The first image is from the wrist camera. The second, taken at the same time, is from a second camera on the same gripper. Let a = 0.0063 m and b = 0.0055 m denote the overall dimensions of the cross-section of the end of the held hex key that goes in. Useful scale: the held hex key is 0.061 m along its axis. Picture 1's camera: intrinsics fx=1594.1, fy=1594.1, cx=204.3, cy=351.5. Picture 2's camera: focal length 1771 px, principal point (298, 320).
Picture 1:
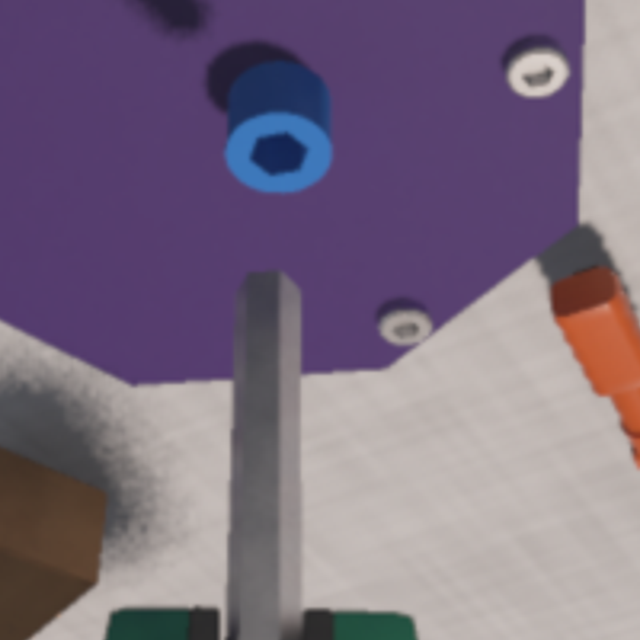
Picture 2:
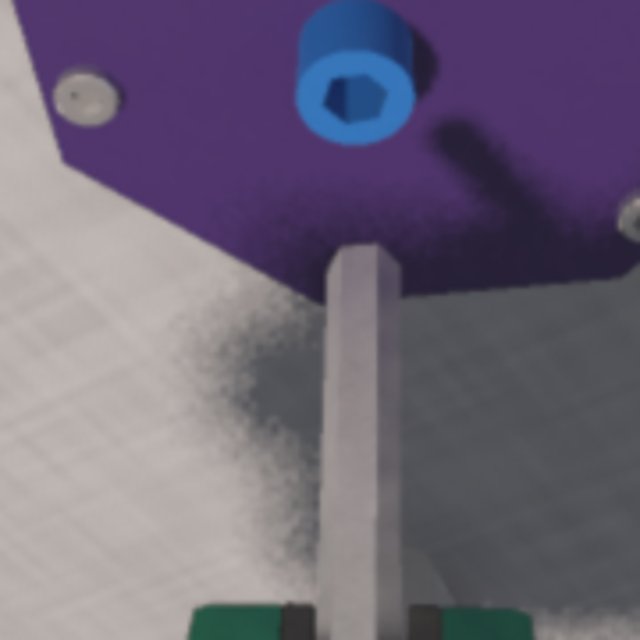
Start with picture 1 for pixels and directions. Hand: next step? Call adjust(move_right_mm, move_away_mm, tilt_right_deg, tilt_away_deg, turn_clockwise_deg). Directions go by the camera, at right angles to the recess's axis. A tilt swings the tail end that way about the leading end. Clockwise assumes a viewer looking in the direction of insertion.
adjust(0.9, 1.8, 0, 2, -7)
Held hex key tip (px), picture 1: (267, 288)
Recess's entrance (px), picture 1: (278, 154)
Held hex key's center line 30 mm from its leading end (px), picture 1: (264, 537)
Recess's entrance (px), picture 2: (355, 98)
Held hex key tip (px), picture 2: (363, 264)
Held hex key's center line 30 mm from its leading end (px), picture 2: (359, 540)
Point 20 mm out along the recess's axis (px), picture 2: (354, 237)
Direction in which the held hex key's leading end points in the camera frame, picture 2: [0.03, -0.73, 0.68]
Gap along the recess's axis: 21.6 mm
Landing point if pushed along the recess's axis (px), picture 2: (363, 113)
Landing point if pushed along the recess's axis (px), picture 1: (270, 141)
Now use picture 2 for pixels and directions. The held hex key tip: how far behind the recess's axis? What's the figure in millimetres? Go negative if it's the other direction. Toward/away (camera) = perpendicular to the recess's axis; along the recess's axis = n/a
1.8
